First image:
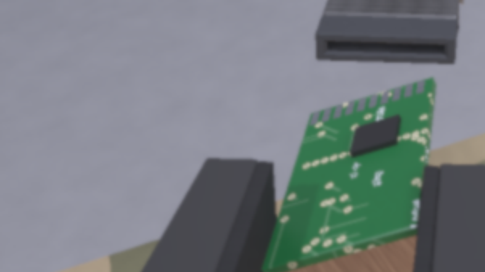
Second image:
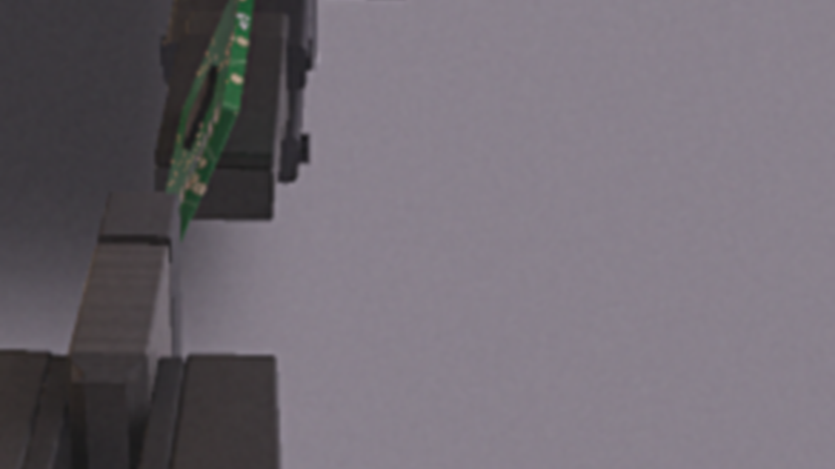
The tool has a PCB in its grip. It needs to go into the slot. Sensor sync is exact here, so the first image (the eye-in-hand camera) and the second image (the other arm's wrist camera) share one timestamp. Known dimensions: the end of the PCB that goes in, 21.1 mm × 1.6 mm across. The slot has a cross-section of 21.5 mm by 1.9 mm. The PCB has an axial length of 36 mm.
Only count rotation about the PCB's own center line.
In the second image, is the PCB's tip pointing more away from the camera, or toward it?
toward

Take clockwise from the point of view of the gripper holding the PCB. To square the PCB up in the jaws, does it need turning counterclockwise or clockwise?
clockwise
